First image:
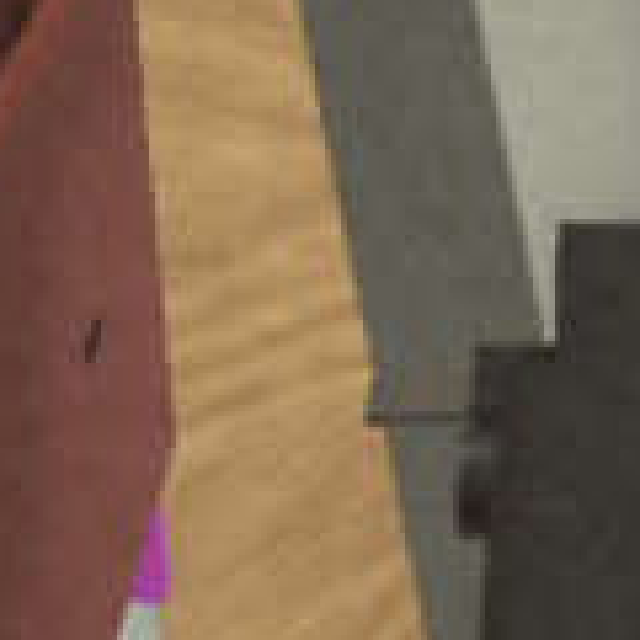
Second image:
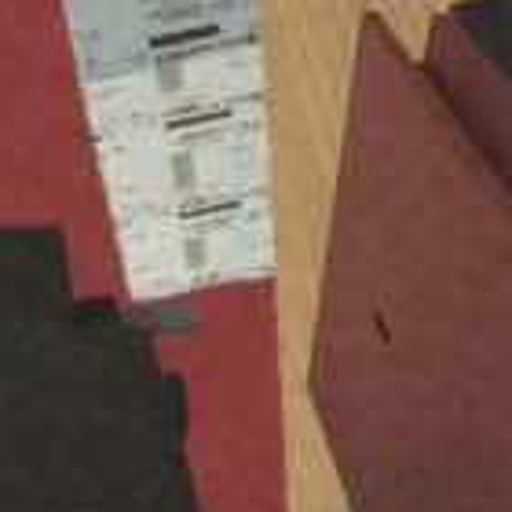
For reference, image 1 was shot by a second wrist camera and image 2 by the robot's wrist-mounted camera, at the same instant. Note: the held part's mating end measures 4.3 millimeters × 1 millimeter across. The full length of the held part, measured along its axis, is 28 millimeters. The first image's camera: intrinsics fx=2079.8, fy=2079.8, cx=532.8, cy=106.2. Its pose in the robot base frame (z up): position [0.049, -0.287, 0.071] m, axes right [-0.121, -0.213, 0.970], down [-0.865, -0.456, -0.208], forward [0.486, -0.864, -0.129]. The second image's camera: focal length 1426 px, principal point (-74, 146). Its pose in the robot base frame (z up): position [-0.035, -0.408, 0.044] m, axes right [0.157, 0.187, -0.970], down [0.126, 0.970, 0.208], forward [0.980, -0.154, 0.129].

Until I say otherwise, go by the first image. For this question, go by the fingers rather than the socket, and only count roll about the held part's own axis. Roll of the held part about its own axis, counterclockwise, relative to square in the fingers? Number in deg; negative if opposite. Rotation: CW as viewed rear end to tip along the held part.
6
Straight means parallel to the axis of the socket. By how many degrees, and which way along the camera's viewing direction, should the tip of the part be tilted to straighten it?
5° toward the camera
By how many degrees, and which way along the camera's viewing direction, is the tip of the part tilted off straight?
5° away from the camera
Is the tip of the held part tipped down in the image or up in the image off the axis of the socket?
Down
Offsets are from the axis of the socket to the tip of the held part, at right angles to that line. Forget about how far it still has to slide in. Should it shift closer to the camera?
No
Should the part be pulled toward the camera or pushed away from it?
pushed
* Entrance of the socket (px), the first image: (93, 341)
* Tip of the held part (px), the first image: (367, 402)
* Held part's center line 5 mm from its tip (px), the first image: (445, 396)
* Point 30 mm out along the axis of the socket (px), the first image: (556, 347)
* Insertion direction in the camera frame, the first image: [-1.00, -0.01, 0.02]
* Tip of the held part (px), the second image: (196, 316)
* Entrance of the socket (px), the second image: (381, 327)
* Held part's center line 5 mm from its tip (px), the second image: (141, 321)
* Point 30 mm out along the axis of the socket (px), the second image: (61, 322)
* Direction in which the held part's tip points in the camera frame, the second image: [0.99, -0.10, -0.05]
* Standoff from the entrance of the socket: 18.0 mm
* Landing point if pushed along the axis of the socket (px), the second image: (393, 318)
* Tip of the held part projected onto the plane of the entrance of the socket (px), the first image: (88, 398)
